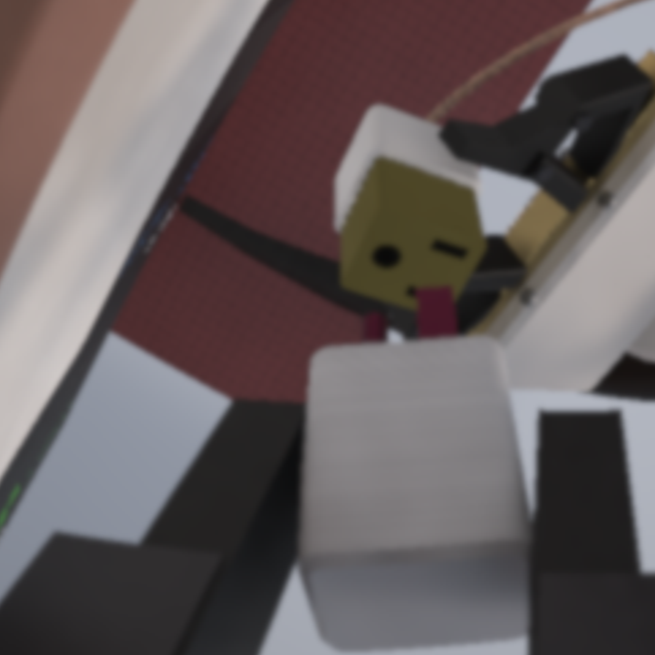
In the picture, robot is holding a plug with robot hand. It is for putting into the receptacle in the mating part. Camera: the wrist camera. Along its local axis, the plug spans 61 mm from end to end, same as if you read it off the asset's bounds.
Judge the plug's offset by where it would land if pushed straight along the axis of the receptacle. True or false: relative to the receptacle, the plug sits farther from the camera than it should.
False
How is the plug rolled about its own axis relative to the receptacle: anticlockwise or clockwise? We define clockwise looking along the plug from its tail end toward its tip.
Anticlockwise
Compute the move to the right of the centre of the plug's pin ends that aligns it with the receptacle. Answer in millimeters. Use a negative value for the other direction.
2
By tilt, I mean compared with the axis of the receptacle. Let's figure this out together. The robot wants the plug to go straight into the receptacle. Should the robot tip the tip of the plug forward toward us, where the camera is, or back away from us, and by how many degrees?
Forward toward us, 2 degrees.
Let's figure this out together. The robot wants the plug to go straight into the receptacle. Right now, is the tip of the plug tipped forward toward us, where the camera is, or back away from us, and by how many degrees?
Back away from us, 2 degrees.
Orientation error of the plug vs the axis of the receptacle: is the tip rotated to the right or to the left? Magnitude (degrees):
Right, 2°
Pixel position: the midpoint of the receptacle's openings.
[413, 265]
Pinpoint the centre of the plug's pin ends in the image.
[407, 319]
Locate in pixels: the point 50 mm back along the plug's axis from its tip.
[419, 545]
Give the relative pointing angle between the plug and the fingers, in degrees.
18°
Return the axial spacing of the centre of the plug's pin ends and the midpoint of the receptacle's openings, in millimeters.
25 mm
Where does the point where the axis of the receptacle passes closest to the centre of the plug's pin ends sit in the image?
[421, 347]
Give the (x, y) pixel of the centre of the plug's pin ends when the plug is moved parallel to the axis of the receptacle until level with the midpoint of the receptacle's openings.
[401, 238]
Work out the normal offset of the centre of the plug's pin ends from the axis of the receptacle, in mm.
7 mm
